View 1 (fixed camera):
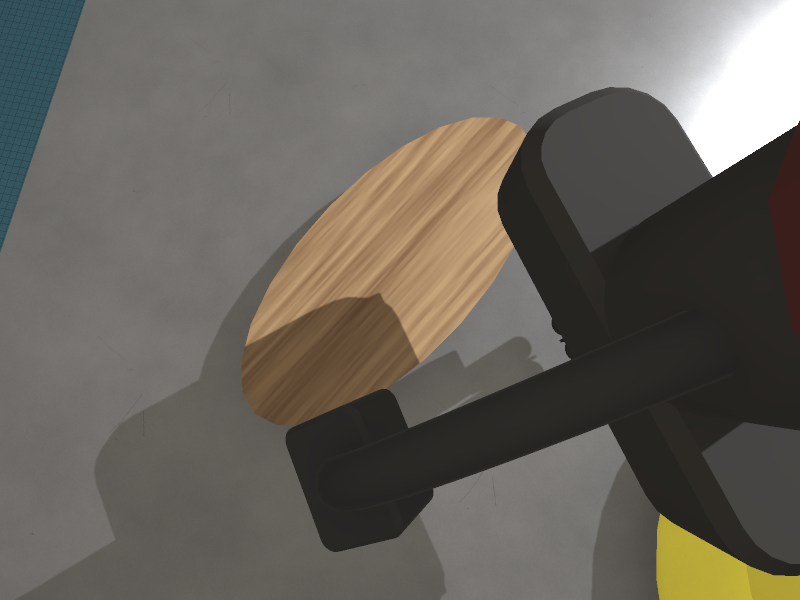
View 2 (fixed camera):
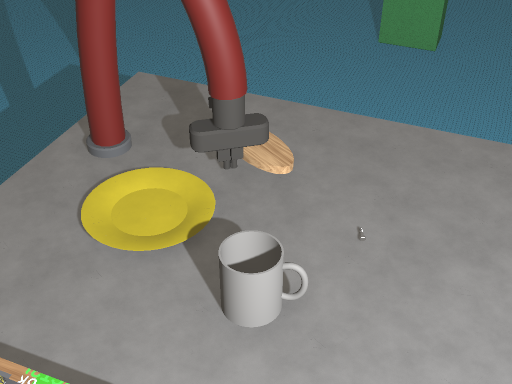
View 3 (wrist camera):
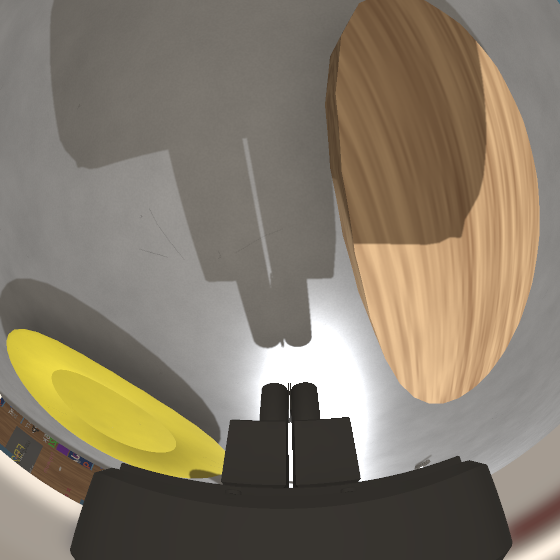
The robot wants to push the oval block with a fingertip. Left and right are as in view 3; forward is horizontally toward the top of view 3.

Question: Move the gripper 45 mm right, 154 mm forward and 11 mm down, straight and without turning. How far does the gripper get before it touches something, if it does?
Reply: About 49 mm

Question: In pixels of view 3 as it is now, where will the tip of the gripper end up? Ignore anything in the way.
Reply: (421, 30)

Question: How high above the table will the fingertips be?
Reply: 2 mm

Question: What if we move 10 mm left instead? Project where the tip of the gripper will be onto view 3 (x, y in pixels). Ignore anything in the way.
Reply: (268, 390)

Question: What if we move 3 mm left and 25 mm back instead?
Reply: (283, 415)
